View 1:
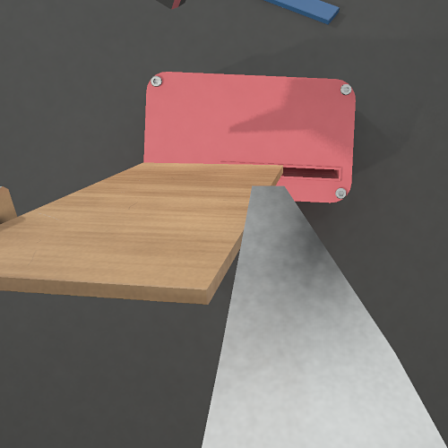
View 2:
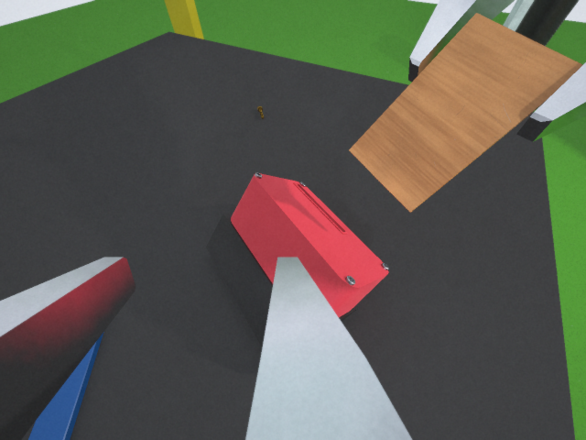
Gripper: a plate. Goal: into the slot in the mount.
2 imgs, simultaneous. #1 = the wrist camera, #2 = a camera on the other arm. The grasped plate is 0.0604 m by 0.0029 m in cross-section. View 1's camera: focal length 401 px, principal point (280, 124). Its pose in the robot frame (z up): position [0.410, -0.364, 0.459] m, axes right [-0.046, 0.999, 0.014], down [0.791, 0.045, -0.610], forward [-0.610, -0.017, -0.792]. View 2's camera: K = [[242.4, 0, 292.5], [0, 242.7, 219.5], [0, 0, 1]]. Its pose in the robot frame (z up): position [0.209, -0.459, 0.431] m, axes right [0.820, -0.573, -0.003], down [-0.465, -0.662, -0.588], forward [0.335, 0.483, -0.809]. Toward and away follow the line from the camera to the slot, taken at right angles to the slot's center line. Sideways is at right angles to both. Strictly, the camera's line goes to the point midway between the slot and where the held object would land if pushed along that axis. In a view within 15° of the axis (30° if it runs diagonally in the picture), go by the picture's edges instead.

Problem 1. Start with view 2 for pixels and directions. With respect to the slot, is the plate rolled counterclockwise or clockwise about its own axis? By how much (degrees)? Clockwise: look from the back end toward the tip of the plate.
Counterclockwise, 3 degrees
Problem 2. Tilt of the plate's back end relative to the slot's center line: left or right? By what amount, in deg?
Right, 8 degrees
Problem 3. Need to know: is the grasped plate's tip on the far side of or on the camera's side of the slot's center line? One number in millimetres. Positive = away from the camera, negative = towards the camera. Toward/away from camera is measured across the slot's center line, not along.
-18.4
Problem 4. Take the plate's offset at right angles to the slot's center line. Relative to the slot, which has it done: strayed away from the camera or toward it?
toward
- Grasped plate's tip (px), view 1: (211, 167)
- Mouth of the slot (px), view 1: (280, 171)
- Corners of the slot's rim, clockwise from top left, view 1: (222, 164), (339, 169), (338, 178), (221, 173)
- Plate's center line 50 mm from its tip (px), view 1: (160, 203)
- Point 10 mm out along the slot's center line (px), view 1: (279, 174)
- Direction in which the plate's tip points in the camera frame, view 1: [0.14, -0.11, 0.98]
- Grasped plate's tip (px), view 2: (377, 179)
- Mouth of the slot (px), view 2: (319, 205)
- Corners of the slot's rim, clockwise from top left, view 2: (295, 183), (298, 184), (345, 231), (342, 231)
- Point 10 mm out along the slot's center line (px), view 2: (325, 196)
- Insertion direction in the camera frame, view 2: [-0.51, 0.75, 0.42]
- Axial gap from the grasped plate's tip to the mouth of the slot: 45.6 mm
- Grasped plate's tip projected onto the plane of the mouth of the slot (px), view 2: (337, 229)
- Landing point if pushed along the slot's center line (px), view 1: (227, 156)
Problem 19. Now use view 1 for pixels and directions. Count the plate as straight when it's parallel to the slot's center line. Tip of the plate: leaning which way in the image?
Right
